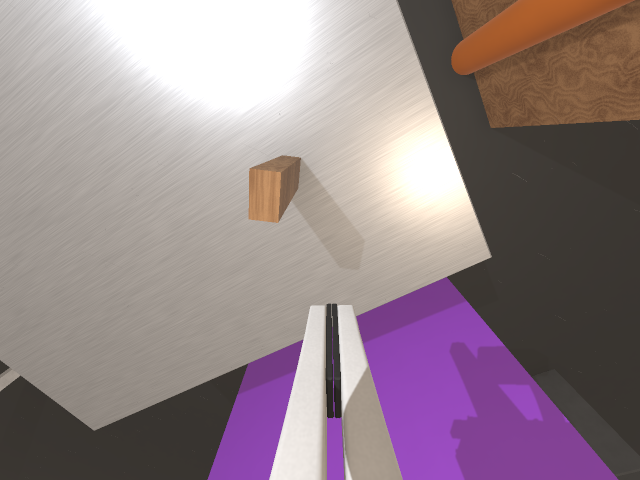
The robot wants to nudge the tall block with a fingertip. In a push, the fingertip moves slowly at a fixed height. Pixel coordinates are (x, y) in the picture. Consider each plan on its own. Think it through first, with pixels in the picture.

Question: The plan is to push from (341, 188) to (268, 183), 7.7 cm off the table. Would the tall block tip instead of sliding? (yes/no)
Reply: Center of mass: (280, 181)
The push is 7.7 cm up, and the edge of the base is 1.0 cm past the center of mass.
Tipping takes table friction over about 0.1, and most tables have more.
Answer: yes

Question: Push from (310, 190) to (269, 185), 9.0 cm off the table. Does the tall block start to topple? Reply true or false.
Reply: Center of mass: (280, 181)
The push is 9.0 cm up, and the edge of the base is 1.0 cm past the center of mass.
Tipping takes table friction over about 0.1, and most tables have more.
Answer: true
